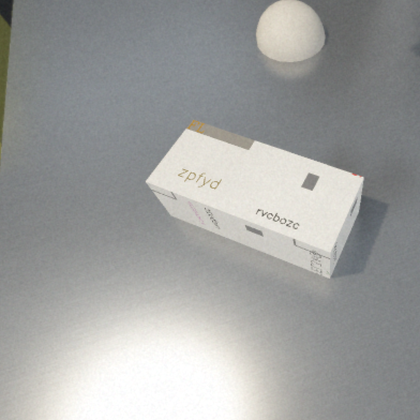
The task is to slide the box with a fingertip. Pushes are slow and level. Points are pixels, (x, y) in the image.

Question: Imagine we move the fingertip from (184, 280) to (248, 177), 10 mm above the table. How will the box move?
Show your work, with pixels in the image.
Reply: In the image, it goes mostly up.
The center of mass is at (260, 197). Projected to the push's height, it's at (263, 207).
The push's line passes left of the center of mass.
Pushing up, left of the center of mass, turns it clockwise.
Answer: It slides, and turns clockwise by about 40° (seen from above).
